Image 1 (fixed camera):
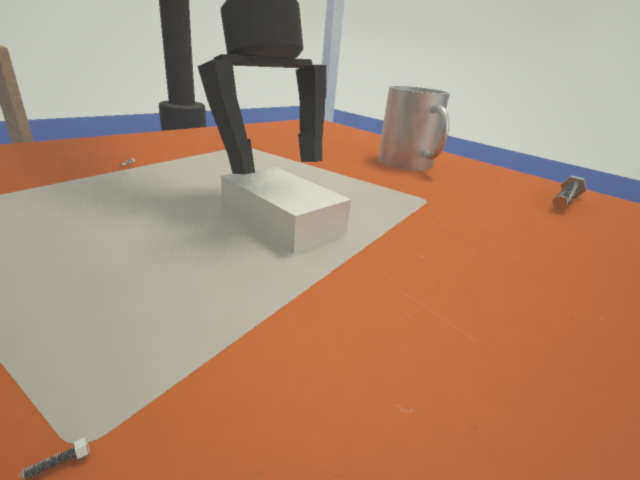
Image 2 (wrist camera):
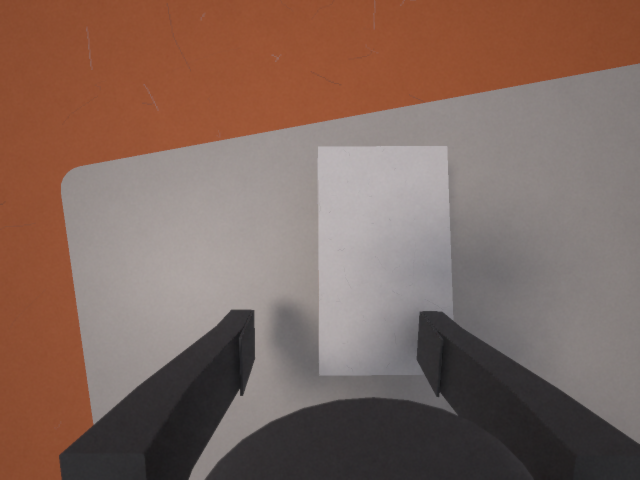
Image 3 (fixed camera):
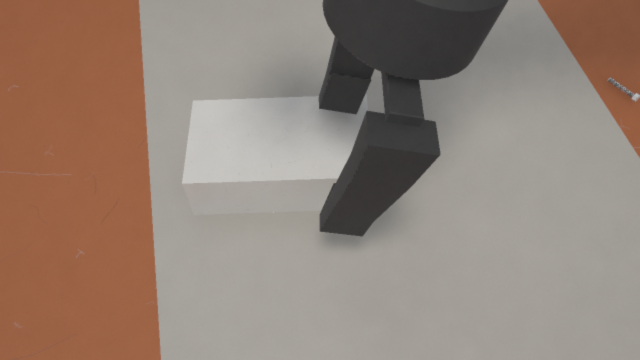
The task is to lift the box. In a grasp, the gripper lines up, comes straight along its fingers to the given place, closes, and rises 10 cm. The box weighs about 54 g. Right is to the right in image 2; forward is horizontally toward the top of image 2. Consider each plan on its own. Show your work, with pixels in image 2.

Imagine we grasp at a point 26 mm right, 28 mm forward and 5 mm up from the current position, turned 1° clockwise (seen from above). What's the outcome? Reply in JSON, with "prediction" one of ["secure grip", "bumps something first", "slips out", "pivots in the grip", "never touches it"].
Open fingertips: (314, 269) and (479, 272)
Their height above the table: 43 mm
Way in: clear.
Between the pads: nothing. They close 8 mm short of it.
Answer: {"prediction": "never touches it"}

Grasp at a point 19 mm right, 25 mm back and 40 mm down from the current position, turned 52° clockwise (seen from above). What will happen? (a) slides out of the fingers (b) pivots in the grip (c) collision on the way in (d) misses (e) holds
Open fingertips: (327, 316) and (409, 425)
Their height above the table: -2 mm
Way in: a finger hits the box at (319, 333).
Answer: c

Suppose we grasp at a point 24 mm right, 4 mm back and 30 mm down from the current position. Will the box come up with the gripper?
Open fingertips: (310, 333) and (448, 334)
Their height above the table: 8 mm
Way in: clear.
The fingers overlap it by 27 mm from their tips.
Width at the pads: 61 mm
Once gripped, the pads press on it head-on.
Weight: about 54 g
Center of mass: (379, 259)
The pads can hold that.
Answer: Yes

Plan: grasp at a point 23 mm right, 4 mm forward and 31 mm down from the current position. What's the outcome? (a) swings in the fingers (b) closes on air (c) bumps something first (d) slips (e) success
Open fingertips: (309, 317) and (446, 318)
Their height above the table: 8 mm
Way in: clear.
The fingers overlap it by 29 mm from their tips.
Width at the pads: 61 mm
Once gripped, the pads press on it head-on.
Weight: about 54 g
Center of mass: (379, 259)
The pads can hold that.
Answer: e

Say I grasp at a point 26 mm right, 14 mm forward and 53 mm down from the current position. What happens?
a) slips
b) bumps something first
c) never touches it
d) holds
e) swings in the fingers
Open fingertips: (313, 296) and (436, 297)
Their height above the table: -15 mm
Way in: a finger hits the table at (447, 327).
Answer: b

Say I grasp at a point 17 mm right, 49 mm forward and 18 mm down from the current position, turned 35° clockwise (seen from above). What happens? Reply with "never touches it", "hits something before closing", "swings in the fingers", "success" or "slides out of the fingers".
Open fingertips: (308, 187) and (426, 270)
Their height above the table: 21 mm
Way in: a finger hits the box at (417, 296).
Answer: hits something before closing
